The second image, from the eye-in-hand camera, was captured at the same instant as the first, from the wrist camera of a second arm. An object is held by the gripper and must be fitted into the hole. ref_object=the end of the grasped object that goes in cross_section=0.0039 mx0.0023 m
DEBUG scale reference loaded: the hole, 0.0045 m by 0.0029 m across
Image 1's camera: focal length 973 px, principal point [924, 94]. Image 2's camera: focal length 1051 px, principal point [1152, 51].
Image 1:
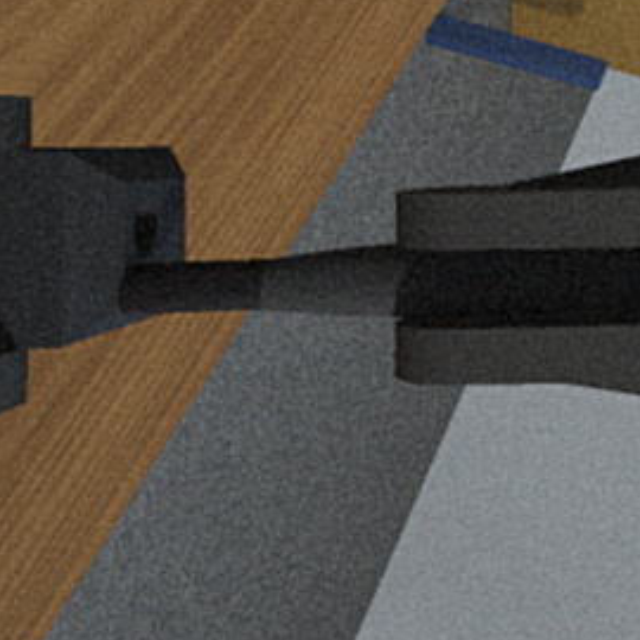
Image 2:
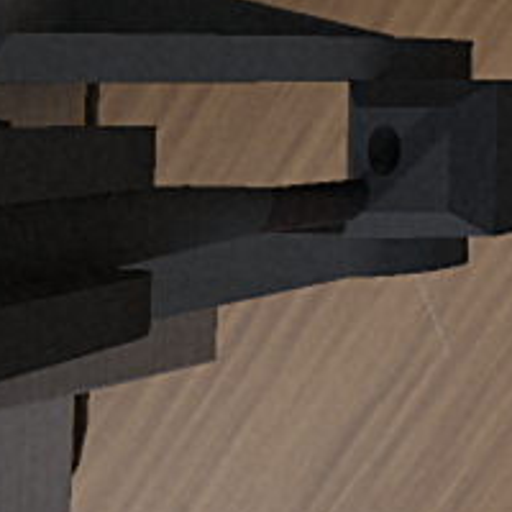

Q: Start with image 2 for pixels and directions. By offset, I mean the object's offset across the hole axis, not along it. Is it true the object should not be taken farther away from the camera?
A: Yes
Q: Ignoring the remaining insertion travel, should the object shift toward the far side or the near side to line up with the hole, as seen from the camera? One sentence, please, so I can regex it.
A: It should shift toward the near side.
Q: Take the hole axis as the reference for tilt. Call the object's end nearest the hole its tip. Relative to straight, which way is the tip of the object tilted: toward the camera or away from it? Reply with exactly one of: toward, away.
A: toward
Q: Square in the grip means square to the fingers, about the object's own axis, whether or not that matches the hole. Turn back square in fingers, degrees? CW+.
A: -26.1°
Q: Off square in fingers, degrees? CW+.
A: +26.1°
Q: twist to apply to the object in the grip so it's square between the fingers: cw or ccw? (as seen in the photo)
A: ccw
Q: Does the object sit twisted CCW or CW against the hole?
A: It sits twisted 26.1° CW.
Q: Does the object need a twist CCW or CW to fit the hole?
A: It needs a 26.1° twist CCW.
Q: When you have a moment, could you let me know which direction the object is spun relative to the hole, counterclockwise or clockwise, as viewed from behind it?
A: Clockwise
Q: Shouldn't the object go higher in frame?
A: Yes
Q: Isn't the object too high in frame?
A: No
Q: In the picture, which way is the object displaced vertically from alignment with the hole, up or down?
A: Down
